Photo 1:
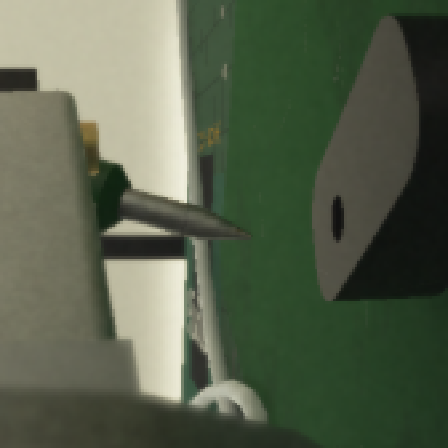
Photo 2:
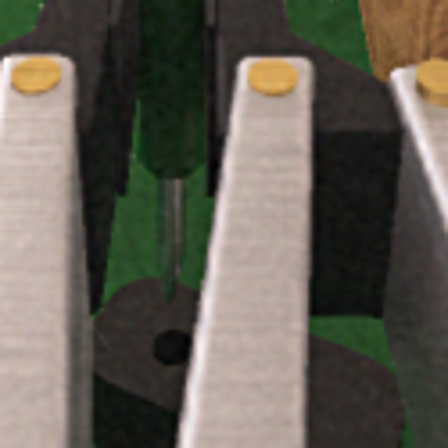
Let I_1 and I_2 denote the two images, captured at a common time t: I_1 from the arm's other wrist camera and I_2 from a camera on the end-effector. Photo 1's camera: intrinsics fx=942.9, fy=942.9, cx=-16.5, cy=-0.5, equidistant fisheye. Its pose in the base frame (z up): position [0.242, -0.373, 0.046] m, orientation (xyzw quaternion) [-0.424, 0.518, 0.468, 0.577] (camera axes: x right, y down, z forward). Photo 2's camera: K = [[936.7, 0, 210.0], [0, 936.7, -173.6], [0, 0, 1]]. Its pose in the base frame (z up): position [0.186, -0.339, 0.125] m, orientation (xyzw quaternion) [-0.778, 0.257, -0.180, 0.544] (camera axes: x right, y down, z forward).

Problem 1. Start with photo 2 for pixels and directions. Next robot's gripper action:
Swing the held part's rear end 23° toward the viewer, pivoting on its tip. Shift the held part 2.8 mm away from the viewer. Then slide it straight in.
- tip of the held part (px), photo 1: x=251, y=237
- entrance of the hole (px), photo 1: x=337, y=218
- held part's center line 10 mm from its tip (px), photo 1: x=171, y=216
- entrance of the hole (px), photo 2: x=173, y=347
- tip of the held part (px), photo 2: x=169, y=301
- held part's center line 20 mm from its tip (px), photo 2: x=171, y=143
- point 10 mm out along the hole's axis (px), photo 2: x=172, y=290
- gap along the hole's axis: 11.2 mm
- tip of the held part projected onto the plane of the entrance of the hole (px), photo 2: x=170, y=365
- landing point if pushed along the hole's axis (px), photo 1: x=342, y=234
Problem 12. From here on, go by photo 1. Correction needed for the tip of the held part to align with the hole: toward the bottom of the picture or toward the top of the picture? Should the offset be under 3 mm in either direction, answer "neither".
neither
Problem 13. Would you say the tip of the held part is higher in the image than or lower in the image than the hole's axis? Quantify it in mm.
lower, 2.0 mm
